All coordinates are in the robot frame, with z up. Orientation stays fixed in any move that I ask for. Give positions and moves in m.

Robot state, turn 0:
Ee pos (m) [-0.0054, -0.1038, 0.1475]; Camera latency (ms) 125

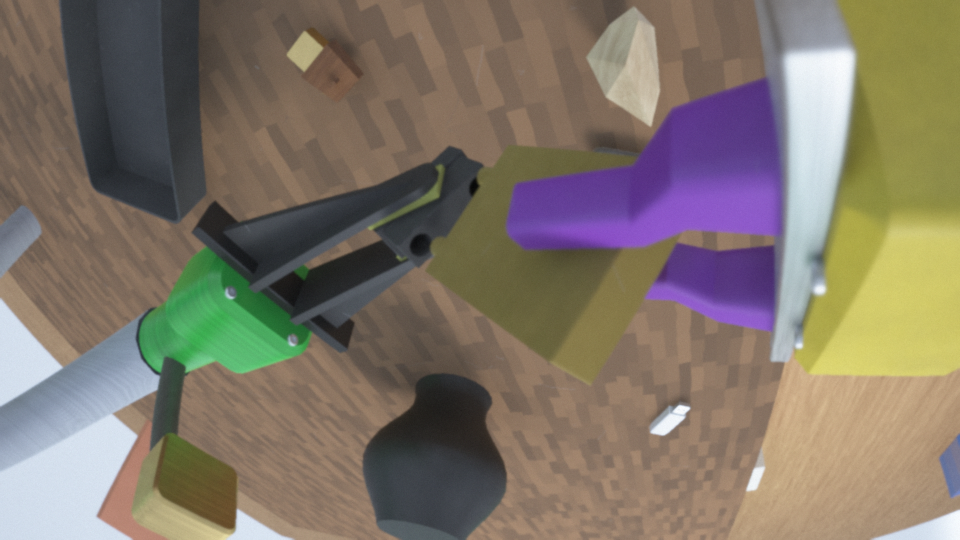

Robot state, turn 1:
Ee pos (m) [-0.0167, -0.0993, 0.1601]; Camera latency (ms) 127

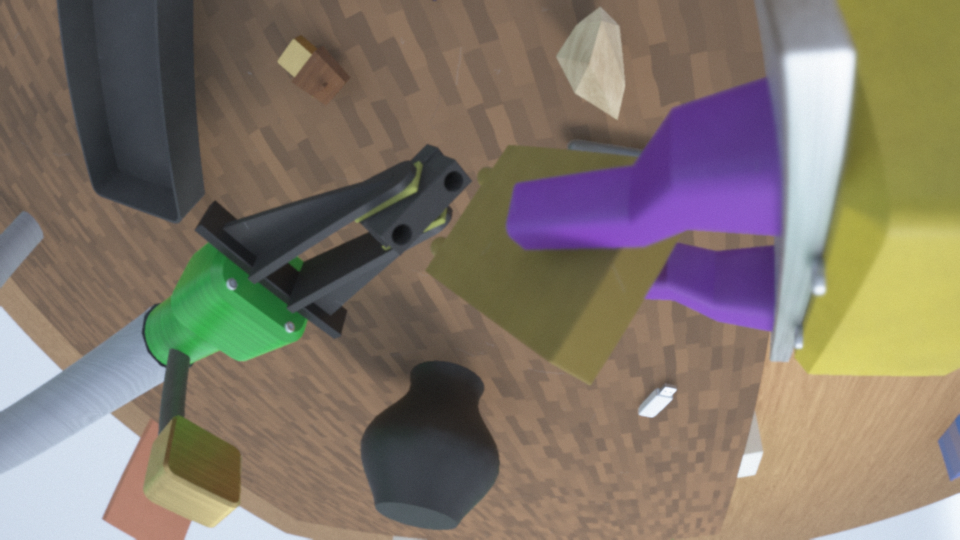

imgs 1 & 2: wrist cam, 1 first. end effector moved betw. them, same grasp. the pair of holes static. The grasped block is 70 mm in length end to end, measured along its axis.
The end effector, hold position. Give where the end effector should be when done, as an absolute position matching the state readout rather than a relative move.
[-0.0167, -0.0993, 0.1601]
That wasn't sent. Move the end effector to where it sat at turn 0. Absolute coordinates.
[-0.0054, -0.1038, 0.1475]
